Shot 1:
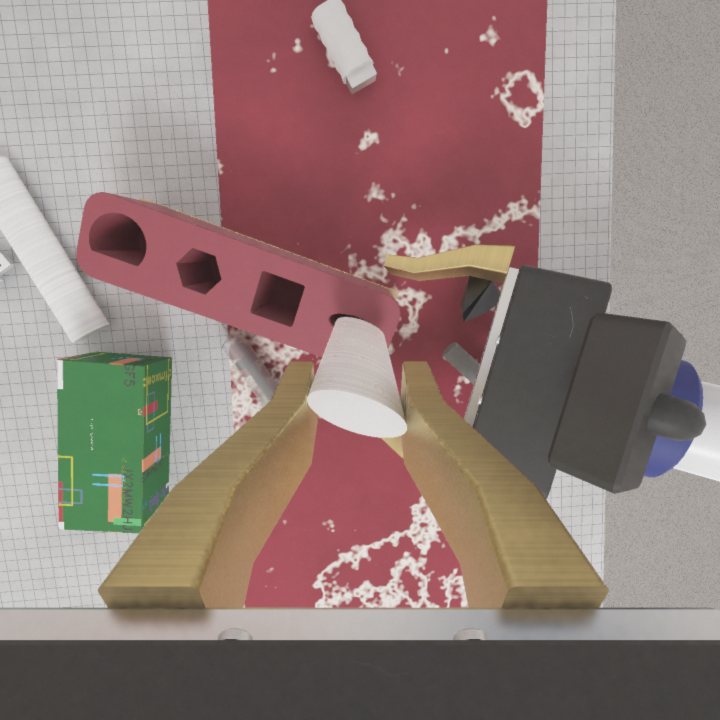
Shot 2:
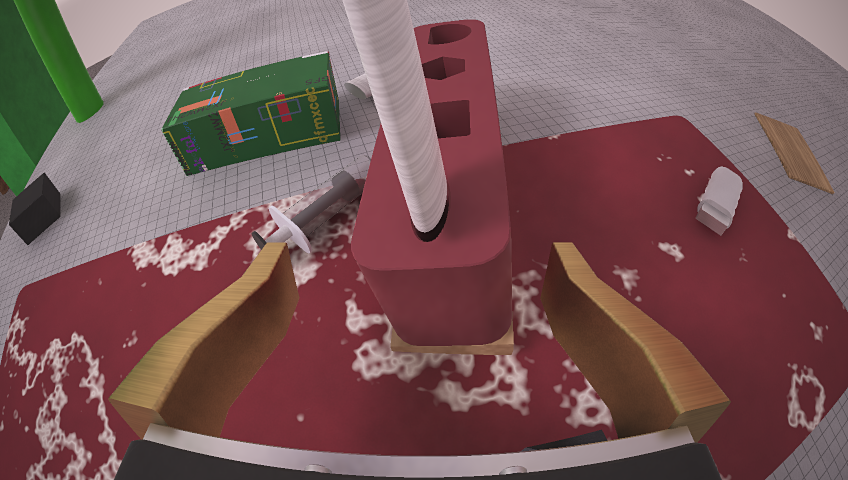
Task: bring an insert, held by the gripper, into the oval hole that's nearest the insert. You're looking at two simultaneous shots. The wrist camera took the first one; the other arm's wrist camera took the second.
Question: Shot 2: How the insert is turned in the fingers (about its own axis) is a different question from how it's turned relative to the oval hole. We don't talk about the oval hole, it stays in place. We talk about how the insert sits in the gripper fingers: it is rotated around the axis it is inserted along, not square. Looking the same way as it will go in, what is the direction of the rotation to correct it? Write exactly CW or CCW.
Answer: CCW
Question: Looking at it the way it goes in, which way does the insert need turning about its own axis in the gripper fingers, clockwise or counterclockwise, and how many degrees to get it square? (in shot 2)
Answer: 20° counterclockwise
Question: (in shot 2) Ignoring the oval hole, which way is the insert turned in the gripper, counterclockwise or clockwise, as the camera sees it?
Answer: It's turned clockwise in the gripper.
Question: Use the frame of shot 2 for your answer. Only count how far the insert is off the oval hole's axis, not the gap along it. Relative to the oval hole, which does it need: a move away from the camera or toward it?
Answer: away
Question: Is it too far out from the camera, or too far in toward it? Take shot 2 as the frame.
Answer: Too far in toward the camera, 4 mm.
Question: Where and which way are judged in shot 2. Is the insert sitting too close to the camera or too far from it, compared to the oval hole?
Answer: Too close
